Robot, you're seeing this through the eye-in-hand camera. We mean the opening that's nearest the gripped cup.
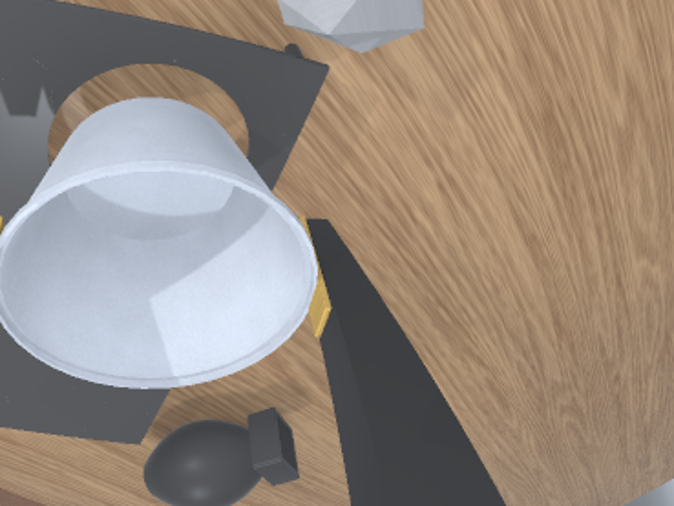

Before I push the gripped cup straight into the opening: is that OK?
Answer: Yes. It's lined up and straight, so push it straight in.
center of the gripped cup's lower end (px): [149, 175]
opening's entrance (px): [148, 154]
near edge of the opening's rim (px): [144, 63]
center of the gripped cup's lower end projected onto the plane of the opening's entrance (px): [148, 154]
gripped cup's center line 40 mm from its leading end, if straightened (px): [152, 277]
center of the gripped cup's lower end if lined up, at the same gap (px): [149, 175]
